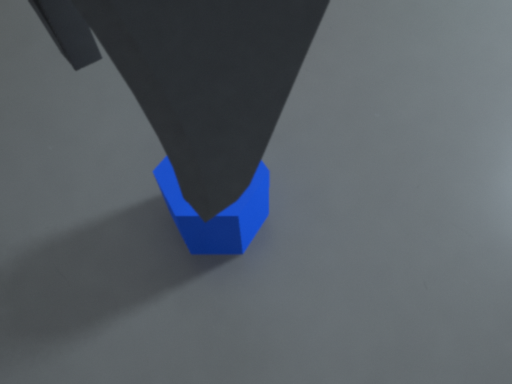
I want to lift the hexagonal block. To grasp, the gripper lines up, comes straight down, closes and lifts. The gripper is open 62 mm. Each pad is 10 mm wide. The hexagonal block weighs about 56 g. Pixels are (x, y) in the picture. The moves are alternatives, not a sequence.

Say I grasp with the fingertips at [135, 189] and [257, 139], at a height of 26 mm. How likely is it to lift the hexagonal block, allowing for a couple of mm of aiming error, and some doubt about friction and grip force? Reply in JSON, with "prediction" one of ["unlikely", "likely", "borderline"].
{"prediction": "borderline"}

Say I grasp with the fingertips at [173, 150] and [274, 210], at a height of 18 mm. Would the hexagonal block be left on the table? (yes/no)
no

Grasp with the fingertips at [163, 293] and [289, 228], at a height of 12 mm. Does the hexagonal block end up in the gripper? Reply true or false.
false

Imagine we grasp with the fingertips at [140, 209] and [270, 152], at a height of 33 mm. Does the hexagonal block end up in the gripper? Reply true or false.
true

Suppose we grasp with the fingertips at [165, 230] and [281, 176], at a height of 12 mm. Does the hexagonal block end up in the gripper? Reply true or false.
true

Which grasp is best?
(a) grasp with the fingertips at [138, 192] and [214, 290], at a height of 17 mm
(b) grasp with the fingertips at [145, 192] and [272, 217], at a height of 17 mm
(b)

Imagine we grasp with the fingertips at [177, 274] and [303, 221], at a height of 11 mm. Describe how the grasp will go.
It slips out as the fingers close.

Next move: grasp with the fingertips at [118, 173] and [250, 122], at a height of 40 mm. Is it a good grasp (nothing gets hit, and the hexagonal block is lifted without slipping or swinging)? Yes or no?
No

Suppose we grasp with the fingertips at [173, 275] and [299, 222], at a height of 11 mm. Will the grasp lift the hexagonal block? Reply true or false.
false
